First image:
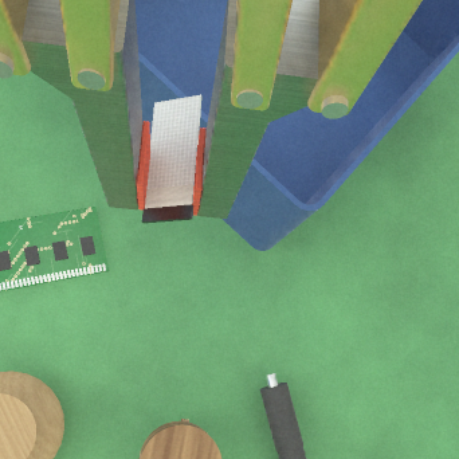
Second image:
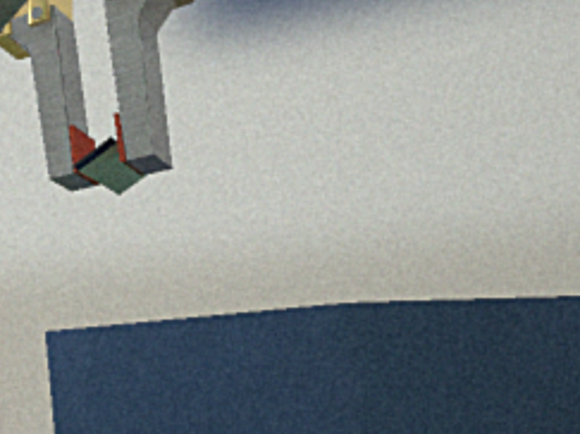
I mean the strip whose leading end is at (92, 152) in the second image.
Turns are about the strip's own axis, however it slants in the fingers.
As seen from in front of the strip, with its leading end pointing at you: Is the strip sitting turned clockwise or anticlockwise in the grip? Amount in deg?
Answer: anticlockwise, 25.0 deg
